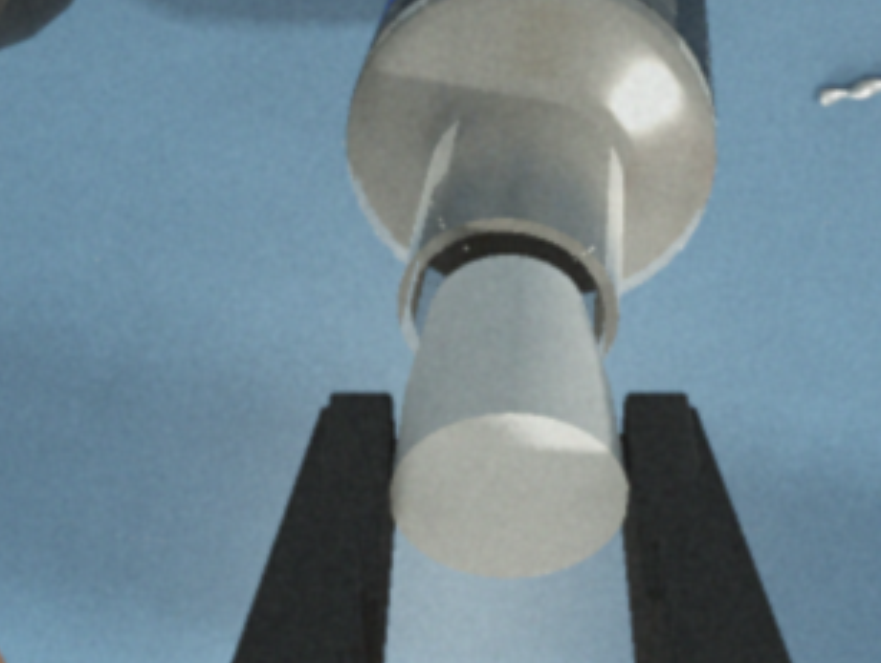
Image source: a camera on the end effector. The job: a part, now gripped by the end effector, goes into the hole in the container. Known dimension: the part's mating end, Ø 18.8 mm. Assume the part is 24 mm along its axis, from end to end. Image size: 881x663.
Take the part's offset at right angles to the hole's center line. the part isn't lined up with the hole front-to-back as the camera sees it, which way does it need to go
back, away from the camera
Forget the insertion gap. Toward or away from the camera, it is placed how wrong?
Too much toward the camera
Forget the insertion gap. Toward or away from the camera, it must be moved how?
Away from the camera
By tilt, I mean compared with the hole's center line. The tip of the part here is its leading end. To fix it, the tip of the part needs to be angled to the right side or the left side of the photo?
It needs to be angled to the right side.
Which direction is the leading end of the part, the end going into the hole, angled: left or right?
left
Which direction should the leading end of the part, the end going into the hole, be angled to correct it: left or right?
right
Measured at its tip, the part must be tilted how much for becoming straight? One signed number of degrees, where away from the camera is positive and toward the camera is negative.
+2°
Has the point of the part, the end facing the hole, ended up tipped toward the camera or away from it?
Toward the camera
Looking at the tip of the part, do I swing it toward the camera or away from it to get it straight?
Away
